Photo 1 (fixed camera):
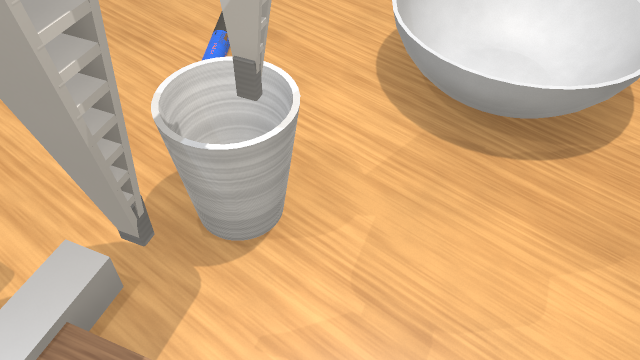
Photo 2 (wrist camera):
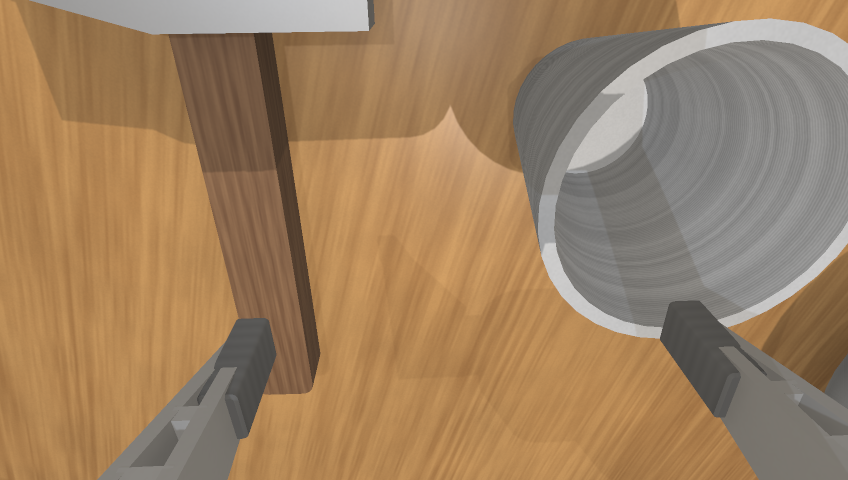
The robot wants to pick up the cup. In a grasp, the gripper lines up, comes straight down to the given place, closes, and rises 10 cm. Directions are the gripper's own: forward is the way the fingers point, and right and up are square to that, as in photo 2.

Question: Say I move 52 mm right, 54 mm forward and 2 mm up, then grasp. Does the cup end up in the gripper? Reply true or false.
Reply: true

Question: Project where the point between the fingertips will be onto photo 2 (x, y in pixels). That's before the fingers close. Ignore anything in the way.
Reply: [622, 203]

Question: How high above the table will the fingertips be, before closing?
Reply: 42 mm

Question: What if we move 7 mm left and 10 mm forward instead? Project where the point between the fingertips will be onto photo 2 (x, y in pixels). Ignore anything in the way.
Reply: [431, 300]

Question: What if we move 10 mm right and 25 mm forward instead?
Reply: [500, 263]

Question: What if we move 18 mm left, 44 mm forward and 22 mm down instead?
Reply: [392, 296]
